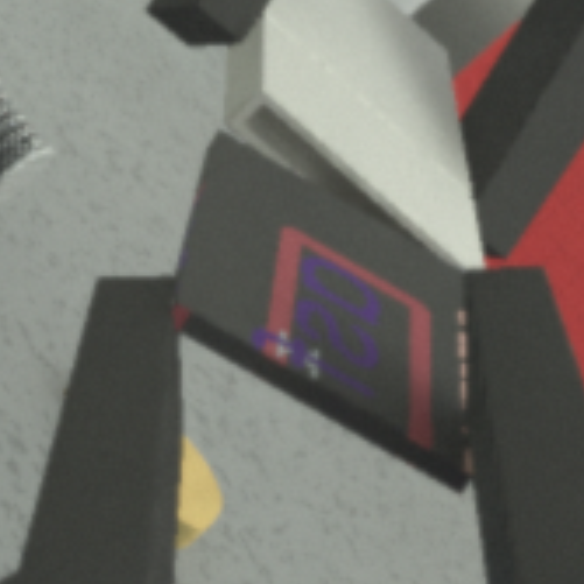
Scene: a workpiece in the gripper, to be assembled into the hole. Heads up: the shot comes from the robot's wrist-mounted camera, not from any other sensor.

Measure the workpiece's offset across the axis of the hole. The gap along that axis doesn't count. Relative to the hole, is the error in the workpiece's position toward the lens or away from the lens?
Toward the lens
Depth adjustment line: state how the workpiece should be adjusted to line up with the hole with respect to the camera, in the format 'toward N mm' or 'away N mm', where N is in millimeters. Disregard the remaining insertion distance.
away 2 mm
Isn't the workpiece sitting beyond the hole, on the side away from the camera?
No
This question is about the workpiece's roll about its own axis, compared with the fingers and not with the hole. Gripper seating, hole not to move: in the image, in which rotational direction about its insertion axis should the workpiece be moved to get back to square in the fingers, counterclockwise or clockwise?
Counterclockwise
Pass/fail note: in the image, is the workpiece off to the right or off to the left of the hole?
Off to the left
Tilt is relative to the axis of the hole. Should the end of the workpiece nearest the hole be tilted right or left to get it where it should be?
left
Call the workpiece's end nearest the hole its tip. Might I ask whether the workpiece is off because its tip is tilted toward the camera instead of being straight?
No
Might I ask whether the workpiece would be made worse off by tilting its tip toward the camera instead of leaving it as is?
No
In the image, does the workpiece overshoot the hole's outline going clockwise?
No.
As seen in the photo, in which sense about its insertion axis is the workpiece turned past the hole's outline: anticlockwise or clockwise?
anticlockwise
